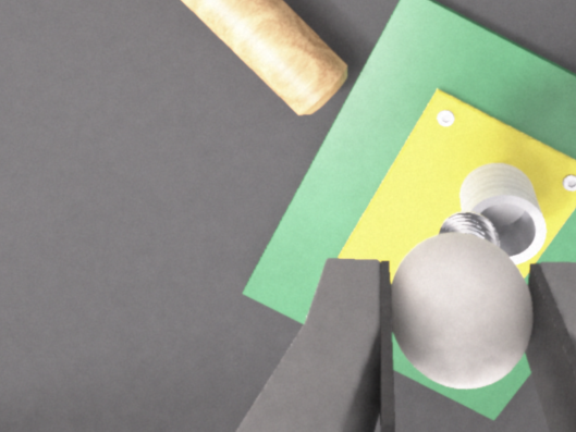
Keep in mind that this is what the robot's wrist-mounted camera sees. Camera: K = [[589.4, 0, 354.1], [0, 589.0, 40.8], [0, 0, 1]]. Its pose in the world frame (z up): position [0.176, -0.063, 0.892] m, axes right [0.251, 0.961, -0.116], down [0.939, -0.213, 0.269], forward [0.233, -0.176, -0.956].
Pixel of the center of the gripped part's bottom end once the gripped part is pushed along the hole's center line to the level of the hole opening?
(465, 210)
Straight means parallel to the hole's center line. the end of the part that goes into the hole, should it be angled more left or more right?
left
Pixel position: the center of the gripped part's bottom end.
(468, 238)
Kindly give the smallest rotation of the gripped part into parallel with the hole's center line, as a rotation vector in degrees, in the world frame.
[-5, 12, 0]
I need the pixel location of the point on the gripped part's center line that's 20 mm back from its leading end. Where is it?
(462, 280)
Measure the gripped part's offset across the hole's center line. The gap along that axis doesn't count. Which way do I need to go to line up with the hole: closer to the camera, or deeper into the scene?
Deeper into the scene.
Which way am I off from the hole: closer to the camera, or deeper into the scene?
Closer to the camera.
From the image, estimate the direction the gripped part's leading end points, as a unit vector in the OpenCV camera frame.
[0.24, -0.09, 0.97]
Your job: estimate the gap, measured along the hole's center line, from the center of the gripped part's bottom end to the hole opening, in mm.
11.7
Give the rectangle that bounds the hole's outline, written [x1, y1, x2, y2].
[473, 203, 535, 257]
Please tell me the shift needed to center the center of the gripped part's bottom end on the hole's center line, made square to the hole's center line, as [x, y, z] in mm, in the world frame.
[7.2, 8.4, 0.0]
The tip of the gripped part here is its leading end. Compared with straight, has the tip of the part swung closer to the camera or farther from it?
farther
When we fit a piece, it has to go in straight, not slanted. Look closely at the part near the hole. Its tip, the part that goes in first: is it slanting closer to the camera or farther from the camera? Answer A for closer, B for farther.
B
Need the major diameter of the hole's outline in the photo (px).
63
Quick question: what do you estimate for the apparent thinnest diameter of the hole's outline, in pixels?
54
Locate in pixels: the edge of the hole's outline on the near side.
(500, 203)
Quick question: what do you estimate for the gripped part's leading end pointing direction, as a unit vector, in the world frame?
[0.20, 0.08, -0.98]
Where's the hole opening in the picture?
(504, 230)
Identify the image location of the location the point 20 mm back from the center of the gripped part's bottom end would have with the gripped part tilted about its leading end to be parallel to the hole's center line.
(475, 298)
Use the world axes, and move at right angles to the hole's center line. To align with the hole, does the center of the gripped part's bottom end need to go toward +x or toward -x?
+x
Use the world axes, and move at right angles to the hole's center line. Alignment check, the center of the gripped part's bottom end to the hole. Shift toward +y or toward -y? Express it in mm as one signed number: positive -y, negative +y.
-8.4
